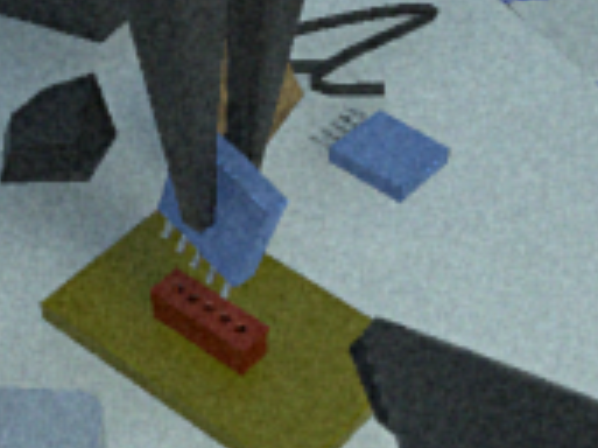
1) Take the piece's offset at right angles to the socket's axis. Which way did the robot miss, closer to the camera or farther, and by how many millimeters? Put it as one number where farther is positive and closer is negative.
-3.7 mm
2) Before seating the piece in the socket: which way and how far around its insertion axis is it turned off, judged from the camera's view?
clockwise 6°
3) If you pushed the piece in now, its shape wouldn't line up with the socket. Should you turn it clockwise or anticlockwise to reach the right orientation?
Turn it anticlockwise.
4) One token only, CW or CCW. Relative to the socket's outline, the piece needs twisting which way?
CCW
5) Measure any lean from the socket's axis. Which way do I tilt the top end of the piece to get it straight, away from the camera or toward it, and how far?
Away from the camera, 7 degrees
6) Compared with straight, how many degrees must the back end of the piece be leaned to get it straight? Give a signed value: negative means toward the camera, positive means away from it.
+7°
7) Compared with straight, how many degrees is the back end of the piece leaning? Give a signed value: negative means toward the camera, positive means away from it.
-7°
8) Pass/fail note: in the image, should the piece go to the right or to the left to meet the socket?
To the right
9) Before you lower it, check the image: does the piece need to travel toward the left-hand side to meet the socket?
No
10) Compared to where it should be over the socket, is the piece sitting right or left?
left
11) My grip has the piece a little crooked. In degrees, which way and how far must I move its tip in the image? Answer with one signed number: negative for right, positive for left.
-13°
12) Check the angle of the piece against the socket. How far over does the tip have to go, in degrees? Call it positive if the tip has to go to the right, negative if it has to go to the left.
+13°
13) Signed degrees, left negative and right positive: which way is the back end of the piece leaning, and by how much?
+13°
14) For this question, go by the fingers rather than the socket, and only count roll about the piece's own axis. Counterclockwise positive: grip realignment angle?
+7°
